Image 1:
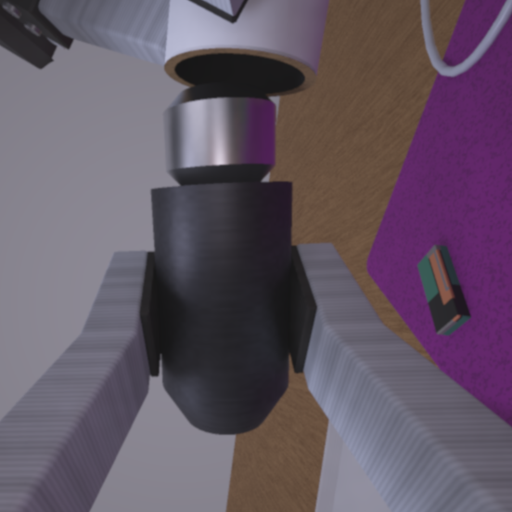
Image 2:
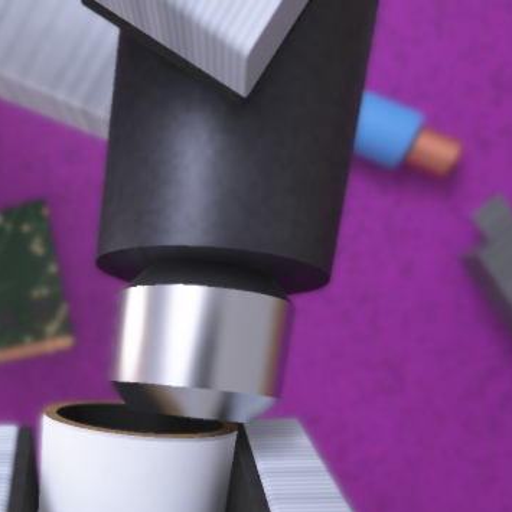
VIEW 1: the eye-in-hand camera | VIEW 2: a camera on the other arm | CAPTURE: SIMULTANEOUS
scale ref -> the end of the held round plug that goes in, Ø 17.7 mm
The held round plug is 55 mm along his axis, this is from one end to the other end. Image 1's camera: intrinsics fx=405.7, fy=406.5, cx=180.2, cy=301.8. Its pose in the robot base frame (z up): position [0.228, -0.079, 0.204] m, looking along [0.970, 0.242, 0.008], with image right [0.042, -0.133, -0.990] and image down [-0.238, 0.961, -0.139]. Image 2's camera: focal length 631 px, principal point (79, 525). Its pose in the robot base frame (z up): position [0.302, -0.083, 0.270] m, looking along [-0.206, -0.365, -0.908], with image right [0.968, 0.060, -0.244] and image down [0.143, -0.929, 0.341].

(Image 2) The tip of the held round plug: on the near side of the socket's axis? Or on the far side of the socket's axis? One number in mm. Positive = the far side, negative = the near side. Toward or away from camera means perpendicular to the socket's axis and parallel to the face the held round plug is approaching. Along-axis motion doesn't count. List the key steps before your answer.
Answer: Image 2: tip at (189, 416), socket at (139, 417)
Image 1: tip at (218, 93), socket at (238, 76)
Let g be the gap along the axis, d the offset away from image 2's camera, and s the offset to the right in image 2
s ≈ 5.3 mm
In image 2 it looks 0.5 mm out along the axis: 0.99 g + 0.17 d - 0.01 s = 0.5
In image 1 it looks -2.8 mm across the axis (right is positive): 1.0 d + 0.04 s = -2.8
Solving: g = 1.1 mm, d = -3.0 mm
Answer: -3.0

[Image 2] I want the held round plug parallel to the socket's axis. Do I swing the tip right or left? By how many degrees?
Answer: 1° right

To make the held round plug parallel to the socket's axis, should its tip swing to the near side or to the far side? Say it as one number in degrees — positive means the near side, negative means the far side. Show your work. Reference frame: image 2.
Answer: If it were straight, the held round plug would be seen about 81° from end-on
It's seen about 89° from end-on
Its rear end leans 89 - 81 = 8° to the far side, so its tip points to the near side
Answer: -8
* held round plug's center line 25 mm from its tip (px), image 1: (221, 252)
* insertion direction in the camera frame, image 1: [0.10, -0.96, -0.24]
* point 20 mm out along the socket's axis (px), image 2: (159, 217)
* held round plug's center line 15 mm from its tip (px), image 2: (210, 264)
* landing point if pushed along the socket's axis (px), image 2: (188, 426)
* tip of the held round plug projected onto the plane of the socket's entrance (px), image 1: (219, 85)
